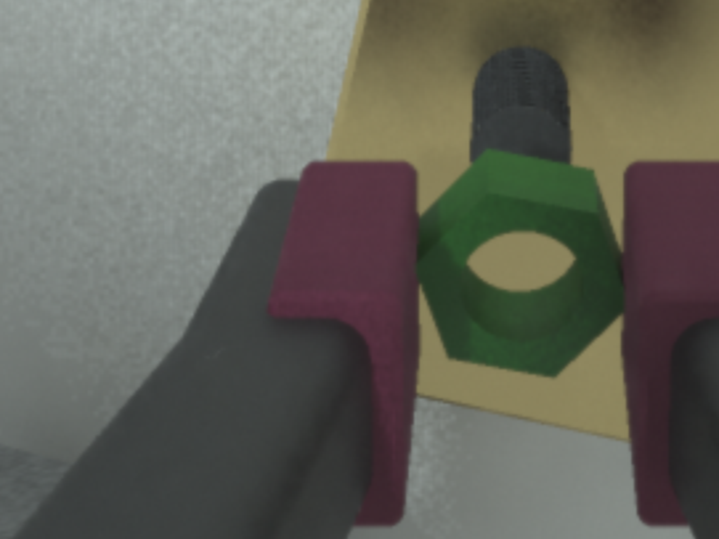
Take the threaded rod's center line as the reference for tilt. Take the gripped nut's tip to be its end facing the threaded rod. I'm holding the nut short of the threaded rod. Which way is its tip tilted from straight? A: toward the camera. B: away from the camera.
A
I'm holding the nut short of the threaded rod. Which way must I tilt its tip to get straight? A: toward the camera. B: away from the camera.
B
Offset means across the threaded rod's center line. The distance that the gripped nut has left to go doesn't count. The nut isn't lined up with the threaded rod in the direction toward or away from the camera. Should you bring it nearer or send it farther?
Nearer
